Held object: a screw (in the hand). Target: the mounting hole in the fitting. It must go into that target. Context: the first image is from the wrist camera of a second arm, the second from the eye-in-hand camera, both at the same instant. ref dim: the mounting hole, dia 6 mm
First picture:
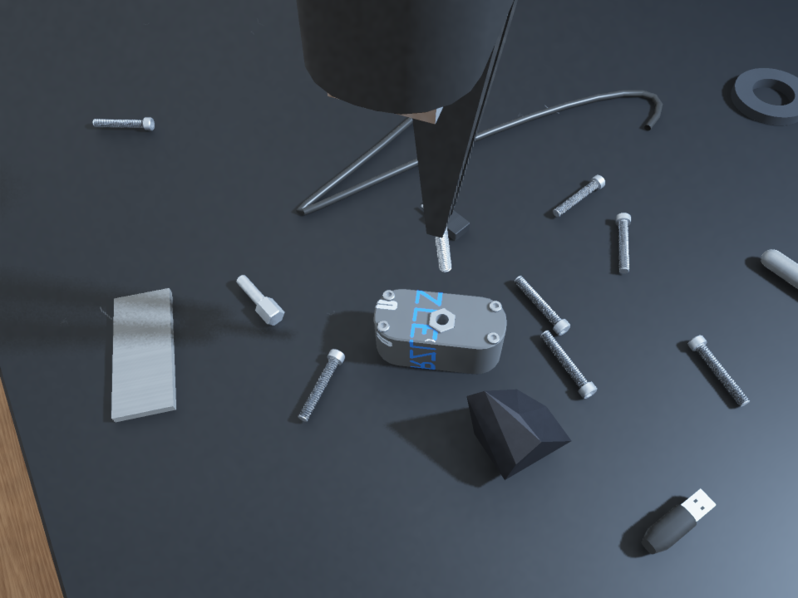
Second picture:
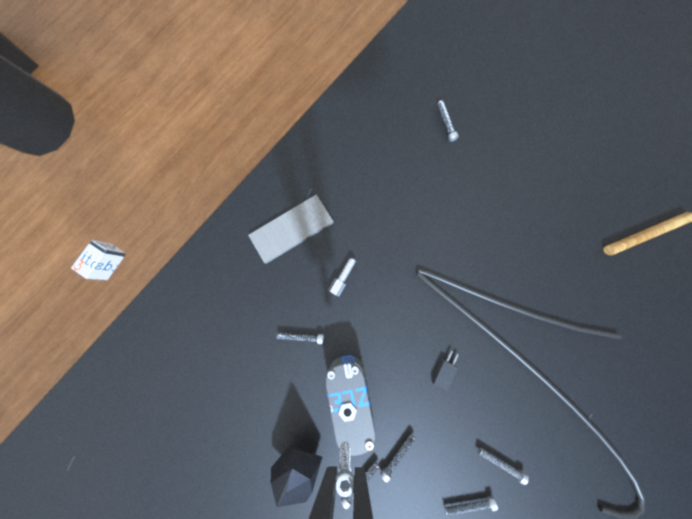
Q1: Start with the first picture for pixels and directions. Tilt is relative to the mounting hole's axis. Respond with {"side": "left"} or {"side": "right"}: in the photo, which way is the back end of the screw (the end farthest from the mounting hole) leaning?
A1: {"side": "left"}

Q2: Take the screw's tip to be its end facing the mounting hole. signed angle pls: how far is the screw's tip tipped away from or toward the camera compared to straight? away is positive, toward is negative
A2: -4°

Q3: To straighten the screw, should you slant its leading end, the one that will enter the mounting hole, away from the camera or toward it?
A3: away
